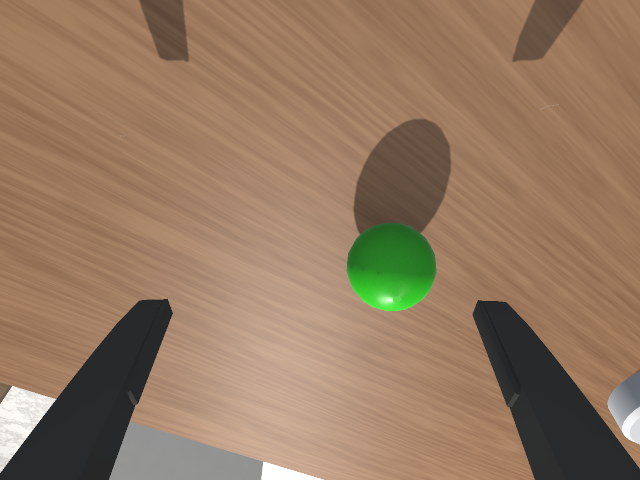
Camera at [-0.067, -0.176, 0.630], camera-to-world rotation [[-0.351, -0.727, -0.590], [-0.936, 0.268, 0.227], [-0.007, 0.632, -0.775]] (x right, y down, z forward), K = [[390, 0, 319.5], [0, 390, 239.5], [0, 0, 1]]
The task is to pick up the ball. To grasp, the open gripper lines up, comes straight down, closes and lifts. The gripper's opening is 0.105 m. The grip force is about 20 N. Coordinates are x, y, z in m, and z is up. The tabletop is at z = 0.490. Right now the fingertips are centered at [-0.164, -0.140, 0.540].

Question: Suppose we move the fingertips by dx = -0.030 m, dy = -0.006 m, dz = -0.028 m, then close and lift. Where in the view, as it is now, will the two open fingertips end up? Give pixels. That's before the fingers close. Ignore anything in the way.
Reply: [240, 296] and [477, 297]

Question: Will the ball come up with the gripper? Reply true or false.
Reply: false

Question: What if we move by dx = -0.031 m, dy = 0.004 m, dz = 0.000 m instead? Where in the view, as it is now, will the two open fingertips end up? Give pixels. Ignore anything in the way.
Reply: [206, 356] and [473, 358]

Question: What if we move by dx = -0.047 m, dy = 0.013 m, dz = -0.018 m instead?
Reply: [216, 346] and [444, 347]

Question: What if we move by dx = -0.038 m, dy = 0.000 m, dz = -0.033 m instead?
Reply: [239, 302] and [462, 303]

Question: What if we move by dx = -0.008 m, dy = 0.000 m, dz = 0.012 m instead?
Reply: [174, 349] and [488, 350]
